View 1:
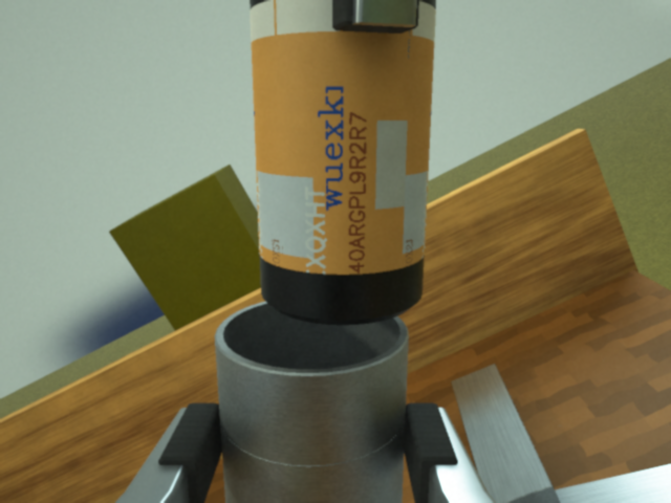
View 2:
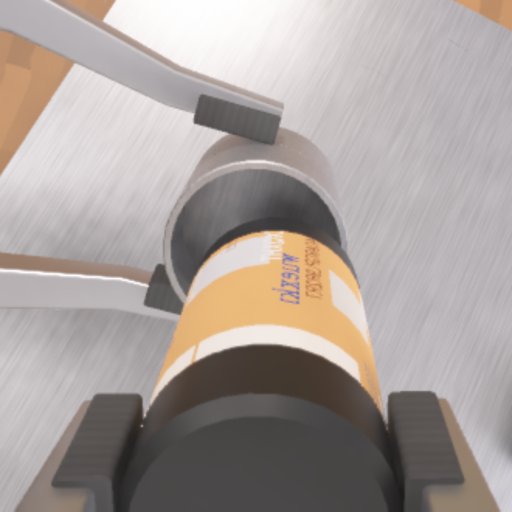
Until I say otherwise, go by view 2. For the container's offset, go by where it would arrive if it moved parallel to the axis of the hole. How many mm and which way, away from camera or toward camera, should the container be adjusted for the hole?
8 mm toward the camera.
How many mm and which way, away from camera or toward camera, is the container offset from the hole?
8 mm away from the camera.
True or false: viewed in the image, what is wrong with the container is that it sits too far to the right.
True
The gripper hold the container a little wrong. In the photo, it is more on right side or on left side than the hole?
Right side
